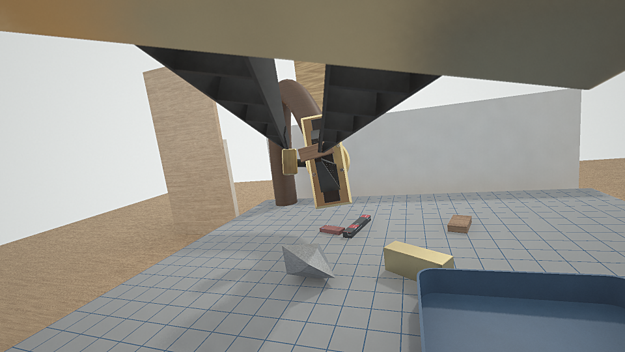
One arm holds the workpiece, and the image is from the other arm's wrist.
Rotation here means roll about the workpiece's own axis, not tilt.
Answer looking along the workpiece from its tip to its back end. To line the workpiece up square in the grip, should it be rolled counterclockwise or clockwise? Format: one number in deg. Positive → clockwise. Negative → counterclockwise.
6.3
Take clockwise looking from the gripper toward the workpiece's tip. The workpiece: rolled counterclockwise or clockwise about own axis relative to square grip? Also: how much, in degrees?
Clockwise, 6.3 deg
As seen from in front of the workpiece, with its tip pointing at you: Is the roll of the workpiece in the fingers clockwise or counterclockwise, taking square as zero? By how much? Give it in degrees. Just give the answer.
Counterclockwise, 6.3 deg
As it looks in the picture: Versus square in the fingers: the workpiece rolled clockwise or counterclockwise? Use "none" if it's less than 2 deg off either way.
Counterclockwise
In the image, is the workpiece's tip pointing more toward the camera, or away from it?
Toward
